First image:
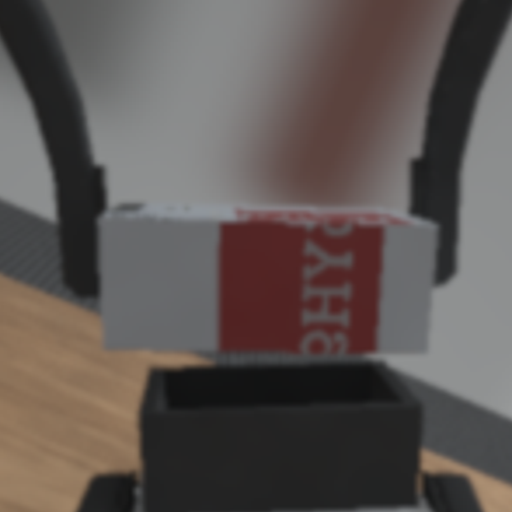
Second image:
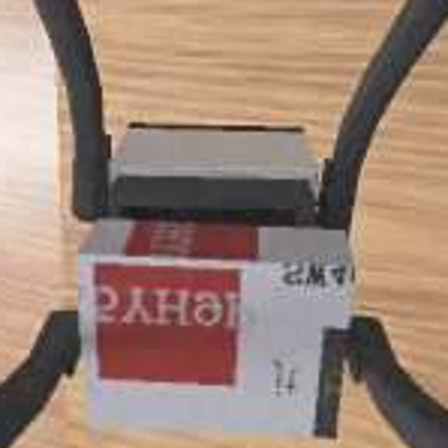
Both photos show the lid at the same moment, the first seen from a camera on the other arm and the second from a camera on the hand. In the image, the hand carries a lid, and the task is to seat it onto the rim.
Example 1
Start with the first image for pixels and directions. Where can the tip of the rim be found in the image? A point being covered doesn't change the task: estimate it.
(274, 384)
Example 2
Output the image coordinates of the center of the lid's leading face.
(260, 330)
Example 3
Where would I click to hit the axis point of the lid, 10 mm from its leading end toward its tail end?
(262, 266)
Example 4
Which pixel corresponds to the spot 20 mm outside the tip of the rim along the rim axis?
(272, 255)
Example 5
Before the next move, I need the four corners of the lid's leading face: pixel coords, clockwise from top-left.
(125, 309), (383, 313), (427, 355), (102, 351)
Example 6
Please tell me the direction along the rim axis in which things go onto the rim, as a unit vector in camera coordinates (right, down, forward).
[0.01, 0.95, 0.32]
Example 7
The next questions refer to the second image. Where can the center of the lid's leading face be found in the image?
(217, 305)
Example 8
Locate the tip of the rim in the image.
(210, 268)
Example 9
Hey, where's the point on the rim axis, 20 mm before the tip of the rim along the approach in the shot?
(207, 311)
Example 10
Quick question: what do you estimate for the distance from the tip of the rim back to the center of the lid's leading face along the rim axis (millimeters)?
7.7 mm
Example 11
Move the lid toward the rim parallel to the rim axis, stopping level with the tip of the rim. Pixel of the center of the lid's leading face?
(218, 289)
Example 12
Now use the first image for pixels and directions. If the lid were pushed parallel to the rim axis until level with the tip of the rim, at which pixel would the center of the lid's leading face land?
(261, 377)
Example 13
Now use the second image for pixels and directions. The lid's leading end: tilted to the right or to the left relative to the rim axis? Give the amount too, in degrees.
right, 2°
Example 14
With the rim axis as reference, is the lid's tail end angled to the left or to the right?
left
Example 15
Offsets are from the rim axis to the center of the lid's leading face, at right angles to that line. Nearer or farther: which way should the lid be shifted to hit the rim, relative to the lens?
Nearer
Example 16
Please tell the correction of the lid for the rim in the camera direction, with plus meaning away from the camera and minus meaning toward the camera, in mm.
-4.8 mm
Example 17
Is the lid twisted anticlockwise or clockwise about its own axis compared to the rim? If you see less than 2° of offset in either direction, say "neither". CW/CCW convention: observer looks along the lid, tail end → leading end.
neither
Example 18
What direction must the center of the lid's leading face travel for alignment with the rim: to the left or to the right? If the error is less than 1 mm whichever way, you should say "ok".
left
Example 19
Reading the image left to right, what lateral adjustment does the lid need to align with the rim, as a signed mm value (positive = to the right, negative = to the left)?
-1.8 mm
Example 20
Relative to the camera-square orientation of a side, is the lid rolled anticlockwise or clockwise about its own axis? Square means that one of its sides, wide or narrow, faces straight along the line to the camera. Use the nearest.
anticlockwise
